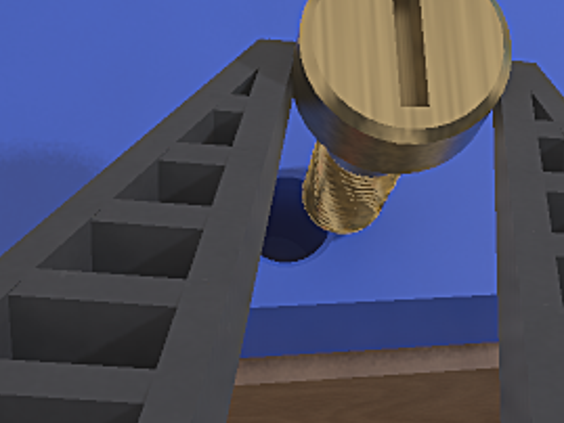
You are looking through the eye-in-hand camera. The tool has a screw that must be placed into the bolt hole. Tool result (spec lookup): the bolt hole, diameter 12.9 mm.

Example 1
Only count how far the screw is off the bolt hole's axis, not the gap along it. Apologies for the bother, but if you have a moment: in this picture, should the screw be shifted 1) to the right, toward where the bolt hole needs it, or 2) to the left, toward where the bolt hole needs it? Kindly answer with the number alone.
2
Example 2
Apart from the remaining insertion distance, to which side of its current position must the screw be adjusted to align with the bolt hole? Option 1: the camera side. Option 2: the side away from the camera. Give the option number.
1
